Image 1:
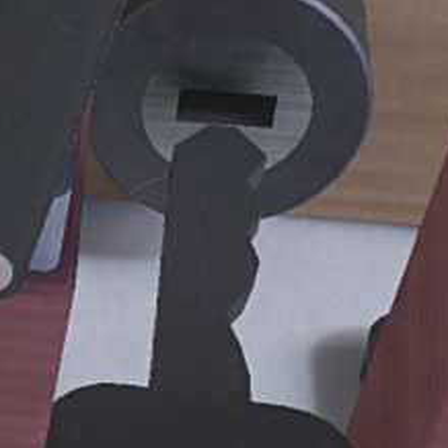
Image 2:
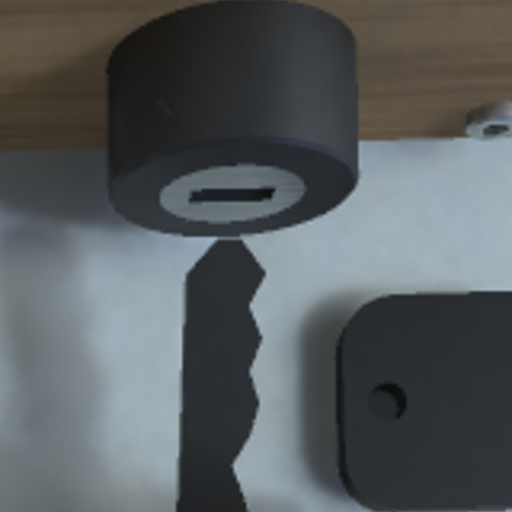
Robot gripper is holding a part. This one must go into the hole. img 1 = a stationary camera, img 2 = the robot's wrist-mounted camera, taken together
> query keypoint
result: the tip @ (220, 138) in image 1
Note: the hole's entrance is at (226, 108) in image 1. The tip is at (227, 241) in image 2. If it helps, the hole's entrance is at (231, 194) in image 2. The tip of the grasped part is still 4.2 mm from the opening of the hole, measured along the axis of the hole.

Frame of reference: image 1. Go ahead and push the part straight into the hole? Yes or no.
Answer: No. Swing the part's tail end 3.8° right and 11.4° towards the camera, pivoting on its tip. Then guide it straight in.
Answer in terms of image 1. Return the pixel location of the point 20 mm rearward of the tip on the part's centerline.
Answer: (206, 316)
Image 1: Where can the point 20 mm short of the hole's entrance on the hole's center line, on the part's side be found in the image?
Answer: (229, 240)
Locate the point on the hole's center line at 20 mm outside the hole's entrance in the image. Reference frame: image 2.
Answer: (235, 408)
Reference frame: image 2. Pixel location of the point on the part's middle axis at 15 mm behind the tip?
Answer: (220, 404)
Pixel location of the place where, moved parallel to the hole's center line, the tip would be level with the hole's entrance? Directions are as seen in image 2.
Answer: (226, 196)
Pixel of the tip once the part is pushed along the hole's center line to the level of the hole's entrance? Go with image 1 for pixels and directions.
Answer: (220, 112)
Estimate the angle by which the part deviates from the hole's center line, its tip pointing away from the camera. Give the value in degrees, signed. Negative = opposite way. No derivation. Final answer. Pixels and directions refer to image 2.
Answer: -11.6
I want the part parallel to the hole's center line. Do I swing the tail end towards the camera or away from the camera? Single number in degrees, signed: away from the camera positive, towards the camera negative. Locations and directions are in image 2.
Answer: -11.6
